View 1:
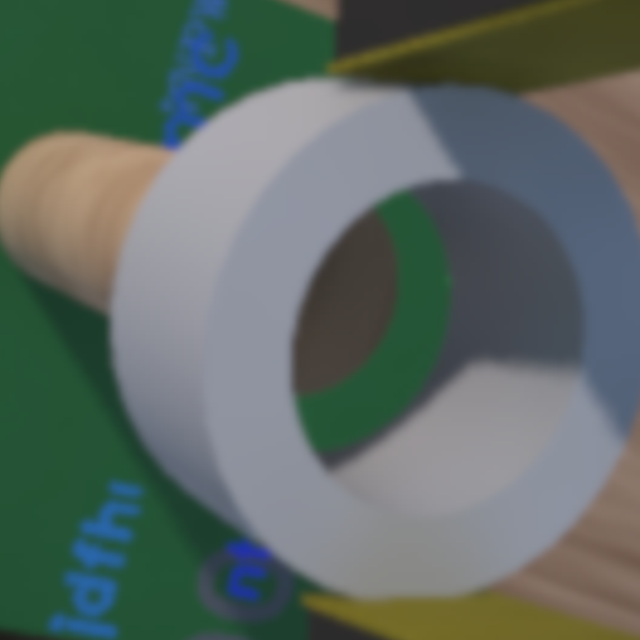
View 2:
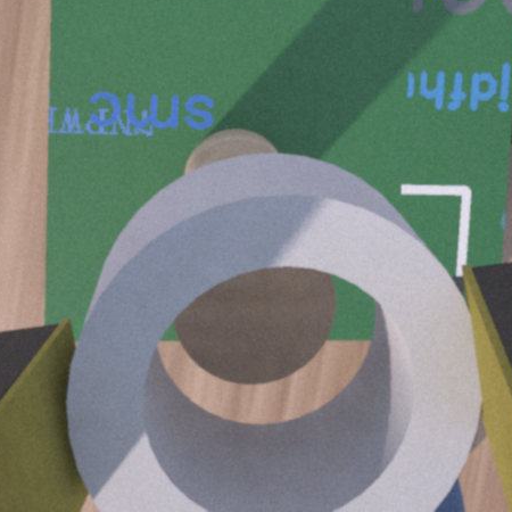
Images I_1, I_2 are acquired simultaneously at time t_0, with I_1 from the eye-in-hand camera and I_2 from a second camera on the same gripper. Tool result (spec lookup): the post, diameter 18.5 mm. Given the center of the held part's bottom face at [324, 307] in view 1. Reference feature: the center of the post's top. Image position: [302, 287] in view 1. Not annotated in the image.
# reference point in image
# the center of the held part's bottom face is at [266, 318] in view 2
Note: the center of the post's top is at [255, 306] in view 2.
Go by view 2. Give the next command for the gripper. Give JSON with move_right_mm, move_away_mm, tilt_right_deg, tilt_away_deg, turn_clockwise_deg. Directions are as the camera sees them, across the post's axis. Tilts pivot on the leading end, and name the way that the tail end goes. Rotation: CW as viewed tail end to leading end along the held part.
{"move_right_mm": -1.0, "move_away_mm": 0.0, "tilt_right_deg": 0, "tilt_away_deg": 0, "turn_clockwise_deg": 0}
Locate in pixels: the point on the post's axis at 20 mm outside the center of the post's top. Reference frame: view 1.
[430, 330]
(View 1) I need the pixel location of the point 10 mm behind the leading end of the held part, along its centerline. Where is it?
[386, 329]
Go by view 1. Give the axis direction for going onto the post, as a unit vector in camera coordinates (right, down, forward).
[-0.40, -0.13, 0.91]
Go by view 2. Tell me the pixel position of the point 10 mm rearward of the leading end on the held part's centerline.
[274, 359]
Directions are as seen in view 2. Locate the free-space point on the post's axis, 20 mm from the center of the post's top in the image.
[268, 390]
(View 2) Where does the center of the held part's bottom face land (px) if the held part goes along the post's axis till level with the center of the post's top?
[264, 304]
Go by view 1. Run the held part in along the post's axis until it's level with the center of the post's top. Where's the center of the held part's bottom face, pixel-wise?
[301, 299]
